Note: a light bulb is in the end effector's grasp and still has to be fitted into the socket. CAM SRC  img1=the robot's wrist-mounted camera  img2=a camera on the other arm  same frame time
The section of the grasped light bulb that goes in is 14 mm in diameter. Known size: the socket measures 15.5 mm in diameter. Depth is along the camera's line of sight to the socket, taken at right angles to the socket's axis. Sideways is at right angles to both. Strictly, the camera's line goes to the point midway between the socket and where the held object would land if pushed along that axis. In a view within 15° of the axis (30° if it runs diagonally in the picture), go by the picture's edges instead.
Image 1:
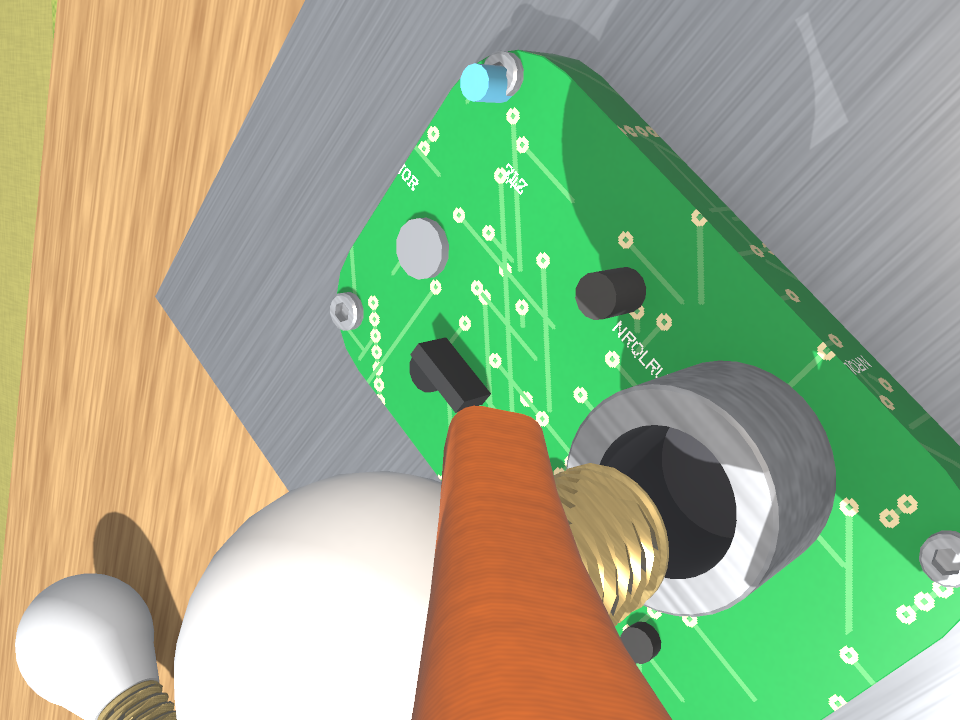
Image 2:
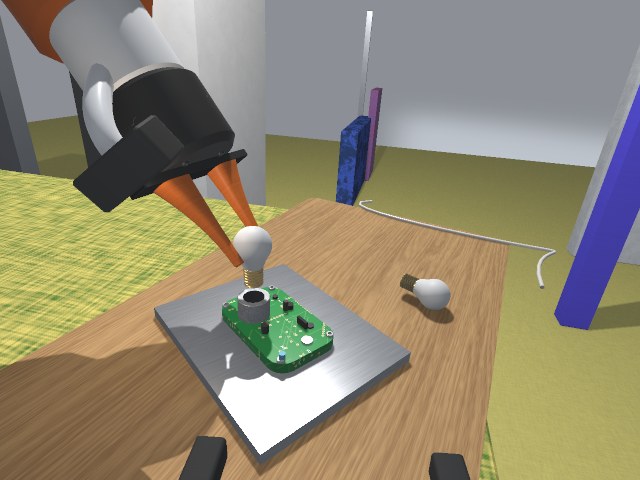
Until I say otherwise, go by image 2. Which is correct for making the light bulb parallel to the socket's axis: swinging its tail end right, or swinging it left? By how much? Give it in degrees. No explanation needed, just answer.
Right, 1 degree

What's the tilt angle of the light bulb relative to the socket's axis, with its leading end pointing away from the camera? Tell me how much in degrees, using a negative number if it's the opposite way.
0

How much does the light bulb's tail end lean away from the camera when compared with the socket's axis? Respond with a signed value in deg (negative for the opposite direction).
0

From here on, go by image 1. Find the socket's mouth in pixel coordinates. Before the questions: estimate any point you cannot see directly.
(662, 502)

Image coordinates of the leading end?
(603, 536)

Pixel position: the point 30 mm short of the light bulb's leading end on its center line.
(375, 664)

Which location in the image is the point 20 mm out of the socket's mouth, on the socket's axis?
(546, 565)

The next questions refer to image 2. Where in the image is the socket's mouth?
(253, 296)

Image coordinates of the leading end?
(253, 283)

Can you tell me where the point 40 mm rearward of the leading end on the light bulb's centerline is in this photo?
(252, 231)

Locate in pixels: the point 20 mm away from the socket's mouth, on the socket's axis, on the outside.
(253, 272)

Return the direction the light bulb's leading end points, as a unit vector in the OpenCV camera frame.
[-0.05, 0.91, 0.40]

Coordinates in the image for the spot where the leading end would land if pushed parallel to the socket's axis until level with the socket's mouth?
(254, 296)

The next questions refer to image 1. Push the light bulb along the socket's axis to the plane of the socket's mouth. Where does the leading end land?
(662, 504)
